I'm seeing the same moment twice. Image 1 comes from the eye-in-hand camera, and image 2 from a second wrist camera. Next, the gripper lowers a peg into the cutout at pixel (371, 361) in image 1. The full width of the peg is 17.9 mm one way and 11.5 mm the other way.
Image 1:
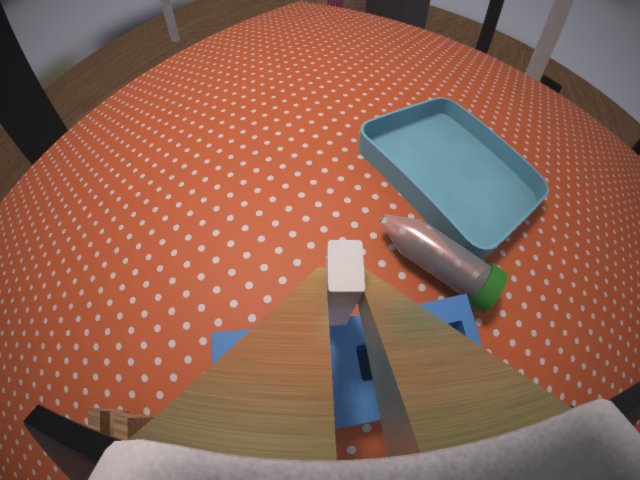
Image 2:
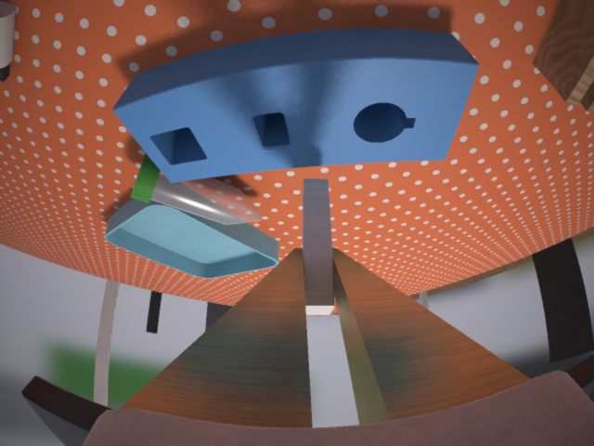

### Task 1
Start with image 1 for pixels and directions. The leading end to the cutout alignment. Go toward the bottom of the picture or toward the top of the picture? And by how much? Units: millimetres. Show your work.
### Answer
Leading end at [335, 307], cutout at [371, 361]
Gap along the axis ≈ 12.4 mm
Pushed straight in, it lands at [333, 314]
Its miss has a component of 48.0 px toward the top of the picture
Scale that way ≈ 1.83 px/mm
Offset = 48.0 / 1.83 = 26.2 mm
Final answer: 26.2 mm down

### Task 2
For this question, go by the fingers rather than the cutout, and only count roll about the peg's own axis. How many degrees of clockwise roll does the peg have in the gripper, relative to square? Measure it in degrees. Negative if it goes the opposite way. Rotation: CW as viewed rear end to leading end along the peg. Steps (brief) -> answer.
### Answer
Across its leading end, its midline runs from [323, 307] to [346, 307]
Square in the fingers, that would run from [323, 307] to [346, 307]
So it's rolled about 0°
Final answer: 0

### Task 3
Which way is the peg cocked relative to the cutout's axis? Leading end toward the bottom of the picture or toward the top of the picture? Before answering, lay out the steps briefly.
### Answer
Leading end at [335, 307]
50 mm back along its center line: [344, 272]
If it were straight, that would be at [342, 266]
The difference has a component of 6.2 px toward the bottom of the picture
At about 2.66 px/mm, that's 6.2 / 2.66 = 2.3 mm
Its rear end leans asin(2.3 / 50) = 3° that way, so its leading end points toward the top of the picture
Final answer: Up

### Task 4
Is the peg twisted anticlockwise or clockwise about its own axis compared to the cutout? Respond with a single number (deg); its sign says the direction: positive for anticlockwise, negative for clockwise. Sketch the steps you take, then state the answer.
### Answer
Across its leading end, its midline runs from [323, 307] to [346, 307]
Matched to the cutout, that would run from [323, 309] to [346, 306]
So it's rolled about 8° clockwise
Final answer: -8
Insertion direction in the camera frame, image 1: [0.00, 0.50, 0.87]
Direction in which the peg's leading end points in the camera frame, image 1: [-0.01, 0.46, 0.89]
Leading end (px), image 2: [314, 190]
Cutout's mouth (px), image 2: [272, 132]
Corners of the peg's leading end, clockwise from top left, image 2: [303, 178], [328, 178], [325, 201], [302, 200]
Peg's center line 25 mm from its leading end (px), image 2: [316, 237]
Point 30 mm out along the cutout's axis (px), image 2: [267, 189]
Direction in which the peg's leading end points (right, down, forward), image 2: [0.01, -0.86, 0.50]
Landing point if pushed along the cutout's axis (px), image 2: [314, 170]

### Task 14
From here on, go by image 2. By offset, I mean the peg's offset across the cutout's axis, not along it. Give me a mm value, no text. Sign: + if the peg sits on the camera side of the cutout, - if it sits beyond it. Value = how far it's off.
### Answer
-26.0

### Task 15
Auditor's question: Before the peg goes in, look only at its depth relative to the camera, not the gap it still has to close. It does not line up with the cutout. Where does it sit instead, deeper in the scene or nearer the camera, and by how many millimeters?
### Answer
Deeper in the scene, 26.0 mm
